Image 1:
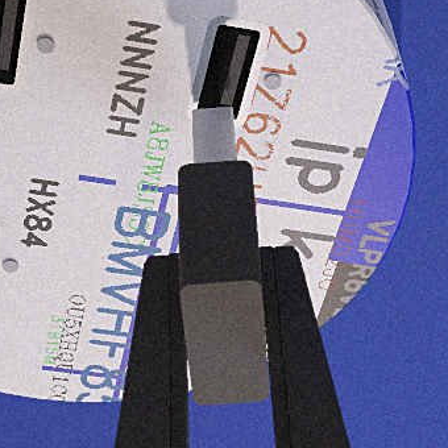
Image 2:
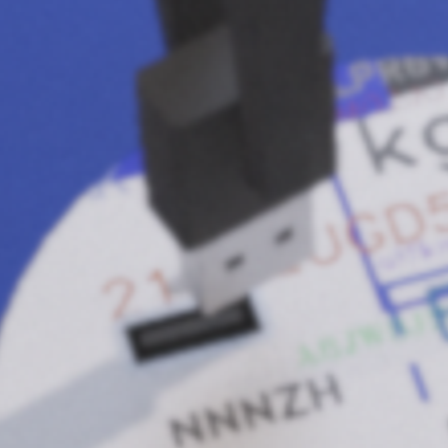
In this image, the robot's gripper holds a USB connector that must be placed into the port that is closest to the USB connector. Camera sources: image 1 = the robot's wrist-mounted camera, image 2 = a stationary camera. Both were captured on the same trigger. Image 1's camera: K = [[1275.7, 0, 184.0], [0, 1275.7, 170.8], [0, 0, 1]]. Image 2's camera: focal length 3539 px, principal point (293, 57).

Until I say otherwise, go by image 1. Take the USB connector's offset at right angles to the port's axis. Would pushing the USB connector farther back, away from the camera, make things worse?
Yes
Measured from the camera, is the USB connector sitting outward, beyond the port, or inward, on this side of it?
Outward
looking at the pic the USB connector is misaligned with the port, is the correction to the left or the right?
to the right
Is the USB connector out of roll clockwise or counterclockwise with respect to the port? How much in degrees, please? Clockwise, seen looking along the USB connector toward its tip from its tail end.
17° counterclockwise
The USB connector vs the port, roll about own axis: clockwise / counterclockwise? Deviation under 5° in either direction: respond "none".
Counterclockwise
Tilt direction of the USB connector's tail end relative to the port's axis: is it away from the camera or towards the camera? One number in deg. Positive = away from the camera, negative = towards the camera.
1
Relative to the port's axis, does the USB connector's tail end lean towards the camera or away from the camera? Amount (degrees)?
1° away
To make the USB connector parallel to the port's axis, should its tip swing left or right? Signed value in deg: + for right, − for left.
0
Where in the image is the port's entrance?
(227, 73)
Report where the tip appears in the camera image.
(216, 149)
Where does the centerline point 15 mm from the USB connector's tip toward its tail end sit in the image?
(220, 239)
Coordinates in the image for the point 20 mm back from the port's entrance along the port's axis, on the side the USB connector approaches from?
(236, 181)
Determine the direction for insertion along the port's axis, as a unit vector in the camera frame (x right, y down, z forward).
[-0.02, -0.61, 0.79]
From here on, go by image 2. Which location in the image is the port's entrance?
(193, 329)
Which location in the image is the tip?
(248, 270)
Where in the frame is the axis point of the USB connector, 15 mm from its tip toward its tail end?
(241, 168)
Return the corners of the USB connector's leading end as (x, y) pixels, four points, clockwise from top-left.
(179, 283), (290, 224), (317, 257), (205, 317)
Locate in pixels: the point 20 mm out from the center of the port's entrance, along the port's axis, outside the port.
(177, 198)
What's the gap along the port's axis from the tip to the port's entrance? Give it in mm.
7 mm
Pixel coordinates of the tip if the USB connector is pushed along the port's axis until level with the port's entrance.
(252, 316)
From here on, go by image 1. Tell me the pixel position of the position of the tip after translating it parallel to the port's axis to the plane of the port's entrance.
(213, 112)
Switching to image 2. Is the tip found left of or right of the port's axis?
Right
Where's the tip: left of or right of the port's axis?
Right
